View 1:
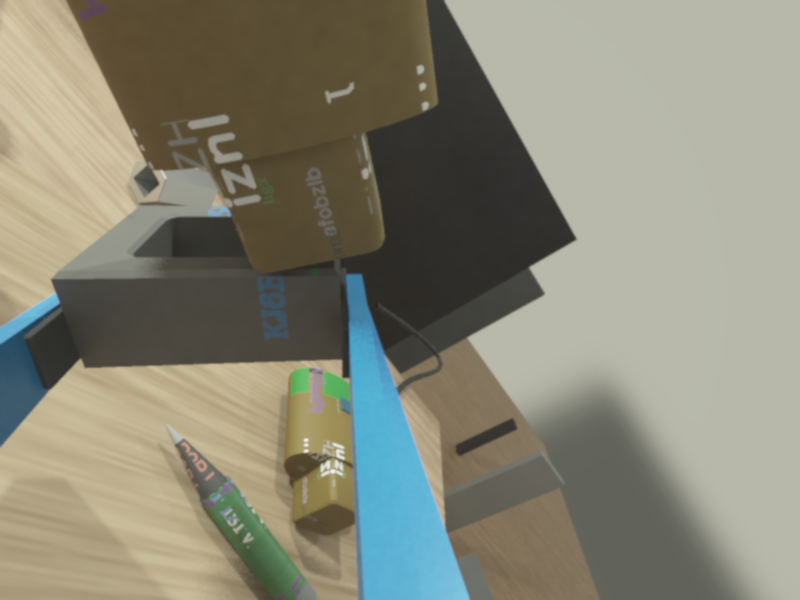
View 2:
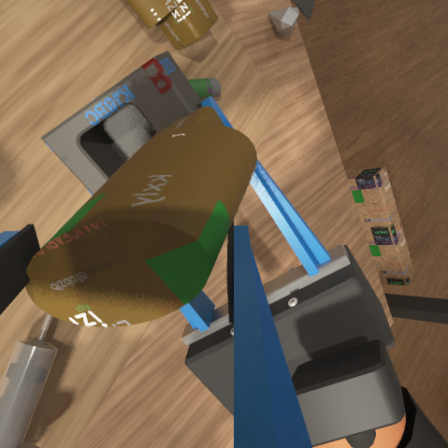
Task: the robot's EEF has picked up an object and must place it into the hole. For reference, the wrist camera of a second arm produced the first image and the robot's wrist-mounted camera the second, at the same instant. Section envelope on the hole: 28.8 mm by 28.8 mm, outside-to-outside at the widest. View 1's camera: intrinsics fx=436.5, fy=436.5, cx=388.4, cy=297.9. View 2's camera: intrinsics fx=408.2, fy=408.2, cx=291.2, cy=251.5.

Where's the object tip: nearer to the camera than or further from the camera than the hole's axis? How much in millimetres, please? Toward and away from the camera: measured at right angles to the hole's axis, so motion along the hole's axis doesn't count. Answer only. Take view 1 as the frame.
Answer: 18.3 mm nearer
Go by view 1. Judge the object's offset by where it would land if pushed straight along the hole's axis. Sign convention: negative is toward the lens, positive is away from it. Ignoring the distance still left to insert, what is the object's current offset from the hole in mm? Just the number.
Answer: -18.3
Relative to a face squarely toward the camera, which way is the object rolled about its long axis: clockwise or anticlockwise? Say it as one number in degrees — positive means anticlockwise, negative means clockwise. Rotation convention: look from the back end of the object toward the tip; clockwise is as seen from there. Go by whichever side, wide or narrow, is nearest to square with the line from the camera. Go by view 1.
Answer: -10
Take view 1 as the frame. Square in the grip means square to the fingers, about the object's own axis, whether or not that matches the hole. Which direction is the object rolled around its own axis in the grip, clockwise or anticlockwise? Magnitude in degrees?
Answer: 31 degrees anticlockwise
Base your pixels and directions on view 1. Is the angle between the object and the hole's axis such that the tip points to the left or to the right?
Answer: Right
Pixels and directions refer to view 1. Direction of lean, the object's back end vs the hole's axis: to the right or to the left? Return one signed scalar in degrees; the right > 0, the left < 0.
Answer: -14
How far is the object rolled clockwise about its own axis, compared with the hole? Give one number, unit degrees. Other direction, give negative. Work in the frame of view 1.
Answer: 3
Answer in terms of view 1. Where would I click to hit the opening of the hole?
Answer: (211, 231)
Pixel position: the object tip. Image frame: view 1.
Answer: (323, 235)
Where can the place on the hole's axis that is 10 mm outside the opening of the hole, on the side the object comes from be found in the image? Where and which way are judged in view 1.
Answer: (204, 192)
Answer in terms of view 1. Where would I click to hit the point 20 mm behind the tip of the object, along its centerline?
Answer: (296, 145)
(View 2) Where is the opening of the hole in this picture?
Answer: (127, 152)
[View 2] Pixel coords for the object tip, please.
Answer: (203, 148)
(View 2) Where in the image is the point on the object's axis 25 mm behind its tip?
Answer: (181, 179)
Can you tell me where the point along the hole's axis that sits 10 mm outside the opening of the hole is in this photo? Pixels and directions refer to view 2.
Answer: (119, 160)
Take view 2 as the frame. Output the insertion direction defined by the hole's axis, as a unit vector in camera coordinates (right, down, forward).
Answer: [-0.05, -0.51, 0.86]
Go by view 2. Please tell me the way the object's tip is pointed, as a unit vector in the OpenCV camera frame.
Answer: [0.13, -0.63, 0.77]
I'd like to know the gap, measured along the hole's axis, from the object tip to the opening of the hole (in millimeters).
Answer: 4.3
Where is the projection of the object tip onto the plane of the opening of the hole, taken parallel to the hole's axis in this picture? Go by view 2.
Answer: (204, 145)
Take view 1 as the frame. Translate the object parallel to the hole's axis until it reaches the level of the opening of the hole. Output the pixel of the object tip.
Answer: (323, 253)
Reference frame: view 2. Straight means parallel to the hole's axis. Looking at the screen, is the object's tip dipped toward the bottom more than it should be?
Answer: No
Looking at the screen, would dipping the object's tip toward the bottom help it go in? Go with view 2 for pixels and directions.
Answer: Yes
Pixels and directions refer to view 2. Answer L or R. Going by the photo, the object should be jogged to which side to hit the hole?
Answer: L
